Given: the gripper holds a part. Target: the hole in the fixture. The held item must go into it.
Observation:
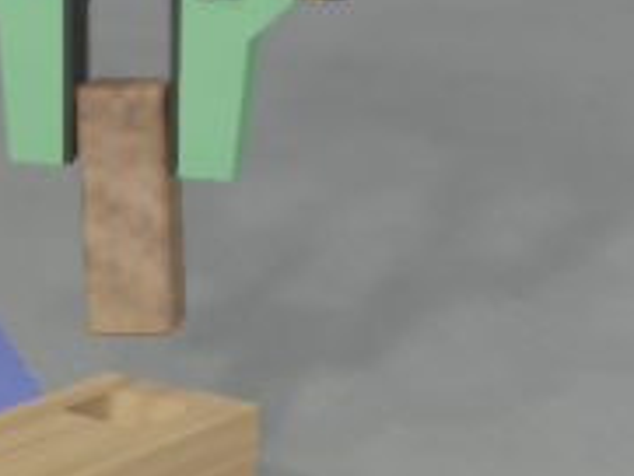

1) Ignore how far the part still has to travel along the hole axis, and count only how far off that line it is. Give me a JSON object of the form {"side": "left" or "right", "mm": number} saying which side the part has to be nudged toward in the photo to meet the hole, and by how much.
{"side": "left", "mm": 1}
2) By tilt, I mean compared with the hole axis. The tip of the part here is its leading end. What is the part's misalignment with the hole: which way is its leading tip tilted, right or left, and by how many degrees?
Right, 4.5 degrees
